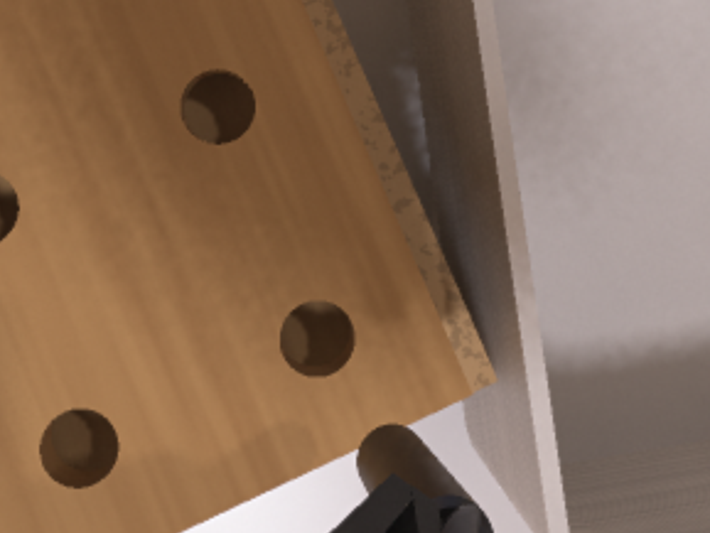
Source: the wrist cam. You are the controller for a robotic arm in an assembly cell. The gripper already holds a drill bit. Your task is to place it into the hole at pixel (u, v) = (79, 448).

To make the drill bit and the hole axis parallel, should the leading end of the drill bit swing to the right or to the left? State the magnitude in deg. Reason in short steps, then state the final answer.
Leading end at (390, 459)
10 mm back along its center line: (407, 484)
If it were straight, that would be at (403, 490)
The difference has a component of 4.4 px to the right
At about 11.35 px/mm, that's 4.4 / 11.35 = 0.4 mm
Its tail end leans asin(0.4 / 10) = 2° that way, so its leading end points to the left
Answer: 2° right

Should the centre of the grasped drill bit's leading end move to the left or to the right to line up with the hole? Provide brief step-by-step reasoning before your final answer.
Leading end at (390, 459), hole at (79, 448)
Gap along the axis ≈ 28.0 mm
Pushed straight in, it lands at (365, 396)
Its miss has a component of 285.3 px to the right
Scale that way ≈ 8.45 px/mm
Offset = 285.3 / 8.45 = 33.8 mm
Answer: Left

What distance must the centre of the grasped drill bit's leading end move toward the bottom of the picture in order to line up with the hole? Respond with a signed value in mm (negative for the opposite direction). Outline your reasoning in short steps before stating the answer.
Leading end at (390, 459), hole at (79, 448)
Gap along the axis ≈ 28.0 mm
Pushed straight in, it lands at (365, 396)
Its miss has a component of 45.7 px toward the top of the picture
Scale that way ≈ 8.6 px/mm
Offset = 45.7 / 8.6 = 5.3 mm
Answer: 5.3

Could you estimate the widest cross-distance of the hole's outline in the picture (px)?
81

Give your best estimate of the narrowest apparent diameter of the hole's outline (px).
77

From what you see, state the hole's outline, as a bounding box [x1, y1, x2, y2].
[39, 408, 118, 488]

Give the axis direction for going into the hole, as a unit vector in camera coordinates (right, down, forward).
[-0.09, 0.09, 0.99]

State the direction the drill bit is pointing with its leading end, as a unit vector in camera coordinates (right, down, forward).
[-0.13, 0.14, 0.98]
